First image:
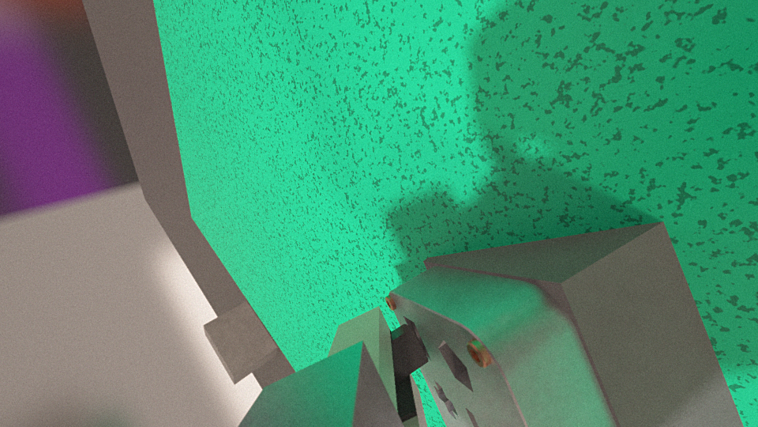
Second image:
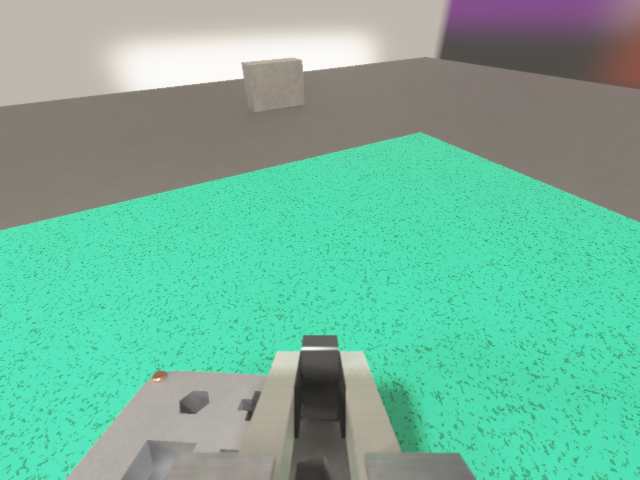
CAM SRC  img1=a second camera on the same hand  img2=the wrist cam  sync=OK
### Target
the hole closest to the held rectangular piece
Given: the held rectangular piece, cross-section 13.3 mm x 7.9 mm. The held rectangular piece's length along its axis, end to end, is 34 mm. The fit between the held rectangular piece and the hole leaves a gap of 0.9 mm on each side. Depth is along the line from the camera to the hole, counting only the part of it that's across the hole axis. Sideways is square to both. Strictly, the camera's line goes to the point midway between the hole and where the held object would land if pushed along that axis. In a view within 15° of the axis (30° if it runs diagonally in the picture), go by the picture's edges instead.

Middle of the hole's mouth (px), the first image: (416, 337)
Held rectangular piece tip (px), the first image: (417, 341)
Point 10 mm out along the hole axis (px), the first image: (394, 352)
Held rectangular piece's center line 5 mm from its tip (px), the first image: (405, 348)
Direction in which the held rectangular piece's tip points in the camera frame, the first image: [0.86, -0.41, 0.31]
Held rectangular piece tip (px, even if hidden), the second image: (320, 411)
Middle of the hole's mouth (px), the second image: (320, 408)
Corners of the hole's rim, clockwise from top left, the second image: (303, 398), (339, 399), (339, 420), (300, 418)
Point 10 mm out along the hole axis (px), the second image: (320, 389)
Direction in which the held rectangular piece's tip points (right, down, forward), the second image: [0.00, 0.95, 0.31]
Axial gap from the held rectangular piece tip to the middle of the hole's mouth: 0.0011 m
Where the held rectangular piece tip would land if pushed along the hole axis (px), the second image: (320, 413)
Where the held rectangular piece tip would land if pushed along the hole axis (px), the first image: (419, 339)
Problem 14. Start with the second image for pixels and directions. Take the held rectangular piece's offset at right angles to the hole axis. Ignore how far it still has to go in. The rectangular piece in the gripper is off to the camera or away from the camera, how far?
To the camera, 2.2 mm.
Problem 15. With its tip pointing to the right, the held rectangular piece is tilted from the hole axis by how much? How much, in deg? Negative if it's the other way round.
0
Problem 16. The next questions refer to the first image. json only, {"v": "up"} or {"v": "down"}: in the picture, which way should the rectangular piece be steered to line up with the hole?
{"v": "up"}
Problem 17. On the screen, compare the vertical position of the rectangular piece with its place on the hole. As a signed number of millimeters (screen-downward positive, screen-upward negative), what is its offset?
+1.1 mm
